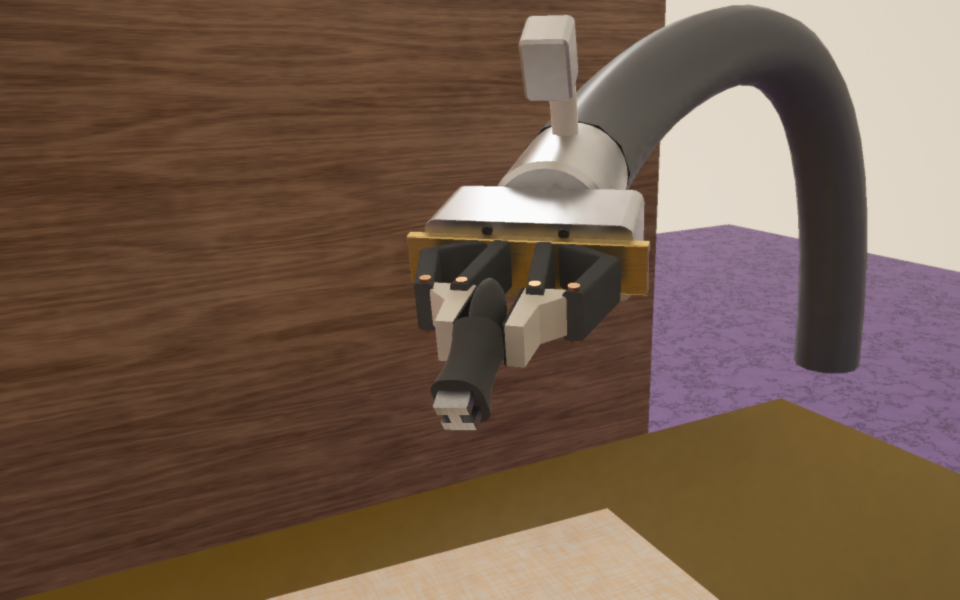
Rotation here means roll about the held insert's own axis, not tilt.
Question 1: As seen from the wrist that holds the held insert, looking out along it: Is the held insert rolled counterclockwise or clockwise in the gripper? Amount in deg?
8.3 deg clockwise

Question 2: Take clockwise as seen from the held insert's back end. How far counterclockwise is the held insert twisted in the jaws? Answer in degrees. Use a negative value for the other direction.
-8.3

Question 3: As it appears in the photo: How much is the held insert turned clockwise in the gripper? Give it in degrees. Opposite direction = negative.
-8.3
